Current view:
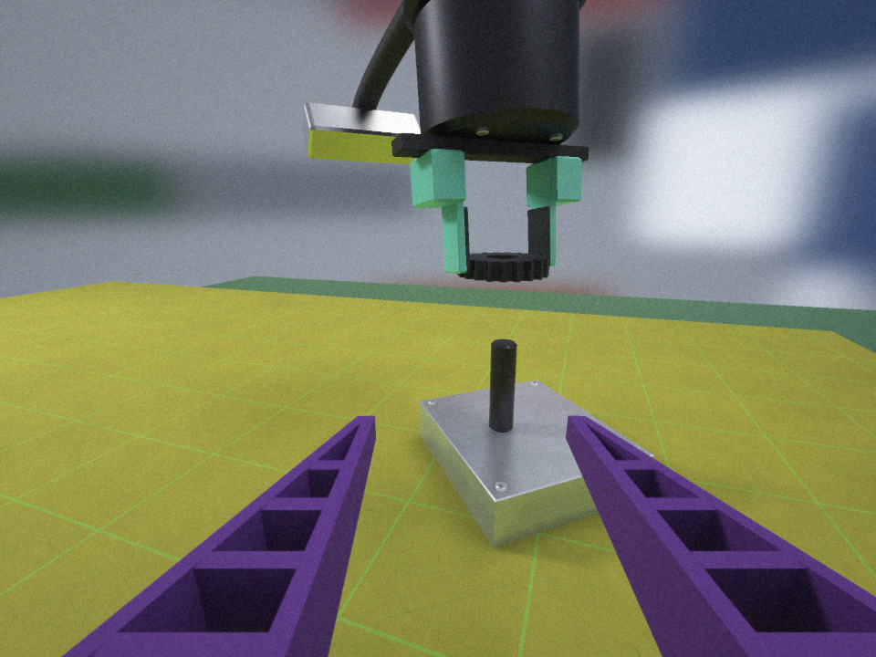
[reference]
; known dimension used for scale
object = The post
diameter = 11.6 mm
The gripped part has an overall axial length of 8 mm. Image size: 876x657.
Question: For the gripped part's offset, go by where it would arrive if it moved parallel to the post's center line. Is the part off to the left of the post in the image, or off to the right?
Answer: It's off to the left.

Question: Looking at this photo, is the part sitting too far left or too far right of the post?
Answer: It's sitting too far left.

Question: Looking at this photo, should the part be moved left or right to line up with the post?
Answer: It should be moved right.

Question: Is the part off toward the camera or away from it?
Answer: away

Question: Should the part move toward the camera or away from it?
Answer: toward
